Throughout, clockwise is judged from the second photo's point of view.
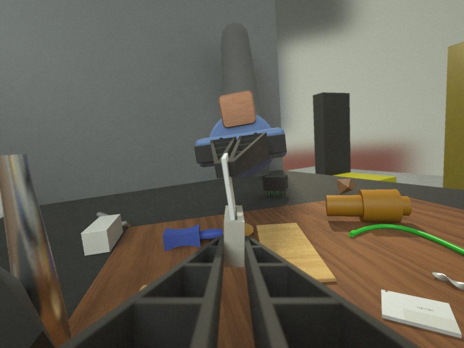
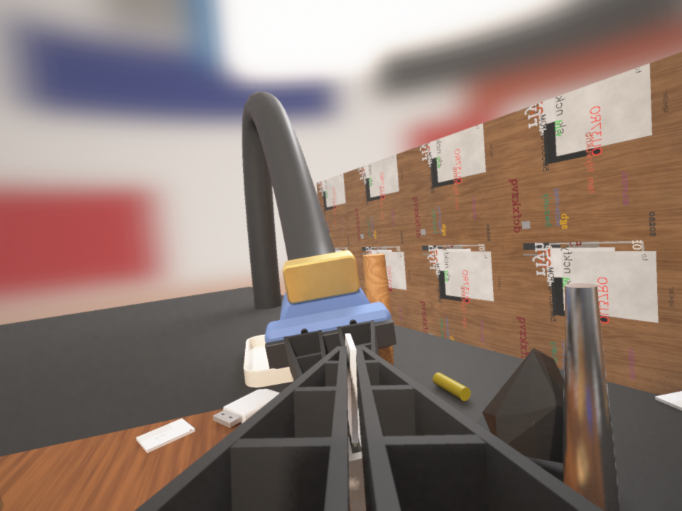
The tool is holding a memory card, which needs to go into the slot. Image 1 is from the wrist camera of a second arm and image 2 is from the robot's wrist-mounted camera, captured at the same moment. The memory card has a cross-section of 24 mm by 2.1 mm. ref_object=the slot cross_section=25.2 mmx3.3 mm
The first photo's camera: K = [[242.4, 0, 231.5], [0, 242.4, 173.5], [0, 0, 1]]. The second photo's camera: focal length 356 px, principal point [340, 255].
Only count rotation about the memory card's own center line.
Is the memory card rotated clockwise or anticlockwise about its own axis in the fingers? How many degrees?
4 degrees anticlockwise

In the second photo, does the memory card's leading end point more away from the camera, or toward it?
away
